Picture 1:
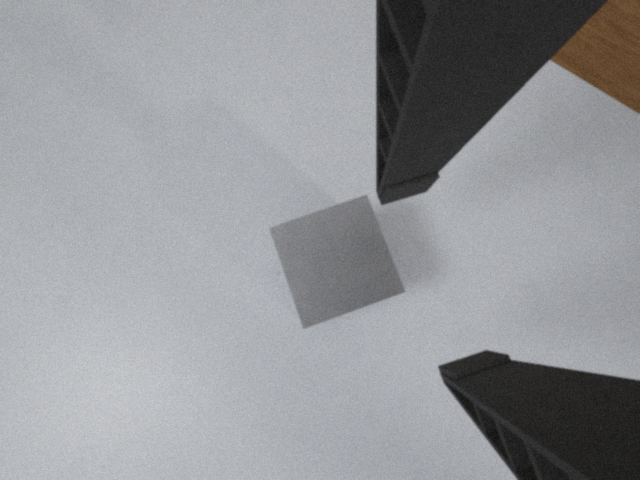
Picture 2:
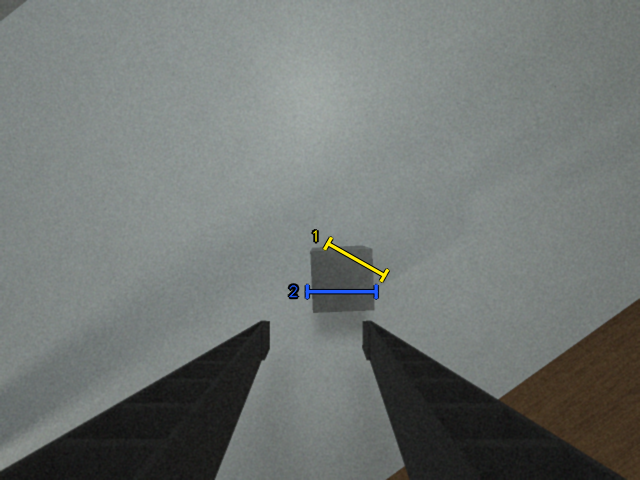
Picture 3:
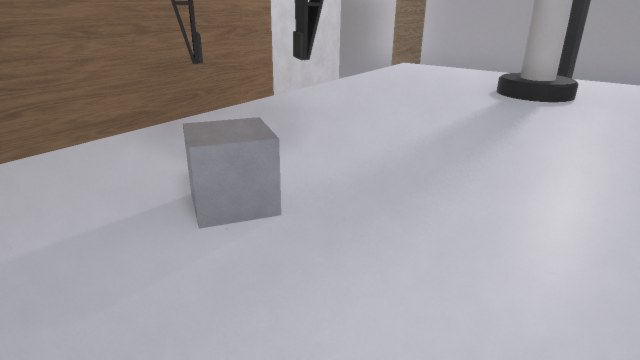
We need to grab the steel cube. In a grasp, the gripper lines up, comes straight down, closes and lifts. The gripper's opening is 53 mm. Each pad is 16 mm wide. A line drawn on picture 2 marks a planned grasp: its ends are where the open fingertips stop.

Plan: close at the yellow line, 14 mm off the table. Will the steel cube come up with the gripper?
No.
